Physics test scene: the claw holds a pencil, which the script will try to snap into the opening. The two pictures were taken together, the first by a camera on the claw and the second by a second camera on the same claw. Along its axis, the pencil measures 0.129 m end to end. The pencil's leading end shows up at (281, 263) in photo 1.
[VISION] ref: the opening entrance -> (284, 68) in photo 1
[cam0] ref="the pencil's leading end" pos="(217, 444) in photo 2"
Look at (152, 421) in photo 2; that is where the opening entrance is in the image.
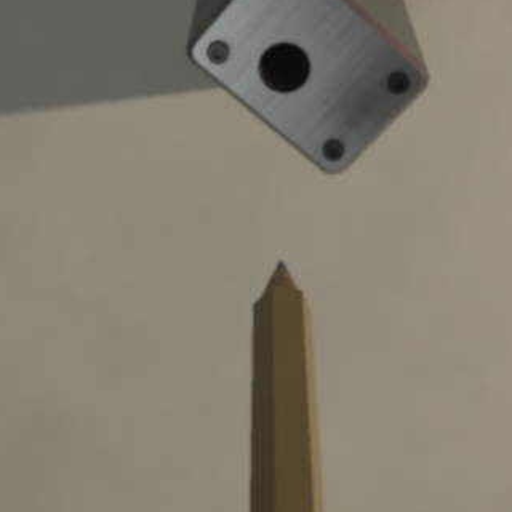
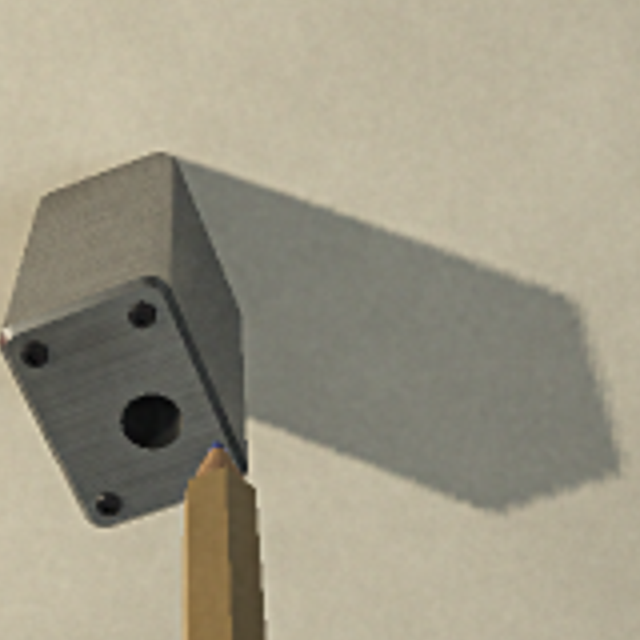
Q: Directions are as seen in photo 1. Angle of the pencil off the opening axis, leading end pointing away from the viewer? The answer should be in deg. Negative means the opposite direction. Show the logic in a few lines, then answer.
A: If it were straight, the pencil would be seen about 28° from end-on
It's seen about 30° from end-on
Its rear end leans 30 - 28 = 2° away from the viewer, so its leading end points toward the viewer
So: -2
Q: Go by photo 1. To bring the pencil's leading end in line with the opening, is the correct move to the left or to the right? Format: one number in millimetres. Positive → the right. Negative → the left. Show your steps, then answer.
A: Leading end at (281, 263), opening at (284, 68)
Gap along the axis ≈ 40.7 mm
Pushed straight in, it lands at (280, 169)
Its miss has a component of 5.8 px to the left
Scale that way ≈ 5.04 px/mm
Offset = 5.8 / 5.04 = 1.2 mm
So: 1.2
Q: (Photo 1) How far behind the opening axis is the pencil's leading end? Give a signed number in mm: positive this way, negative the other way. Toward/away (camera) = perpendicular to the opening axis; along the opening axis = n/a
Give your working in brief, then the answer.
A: Photo 1: leading end at (281, 263), opening at (284, 68)
Photo 2: leading end at (217, 444), opening at (152, 421)
Let g be the gap along the axis, d the offset away from photo 1's camera, and s the offset to the right in photo 1
s ≈ -1.2 mm
In photo 1 it looks 33.0 mm out along the axis: 0.32 g + 0.95 d + 0.01 s = 33.0
In photo 2 it looks 2.4 mm out along the axis: 0.48 g - 0.82 d - 0.33 s = 2.4
Solving: g = 40.3 mm, d = 21.2 mm
So: 21.2
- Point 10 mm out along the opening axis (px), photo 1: (284, 85)
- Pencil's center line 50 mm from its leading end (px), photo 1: (285, 442)
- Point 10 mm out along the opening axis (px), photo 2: (150, 452)
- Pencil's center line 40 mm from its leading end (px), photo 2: (222, 609)
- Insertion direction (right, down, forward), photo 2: [0.00, -0.53, 0.85]
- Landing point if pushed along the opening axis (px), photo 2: (216, 318)
